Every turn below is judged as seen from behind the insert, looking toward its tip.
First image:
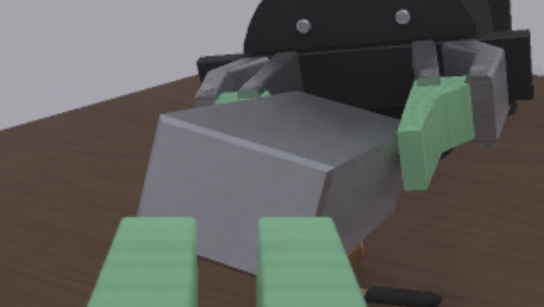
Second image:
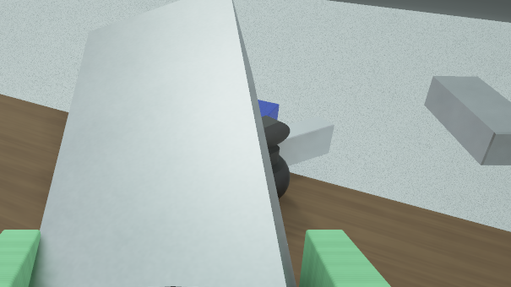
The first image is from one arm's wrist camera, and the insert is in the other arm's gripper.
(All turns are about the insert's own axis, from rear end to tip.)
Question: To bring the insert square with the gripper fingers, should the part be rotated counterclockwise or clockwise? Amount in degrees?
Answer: clockwise, 19°
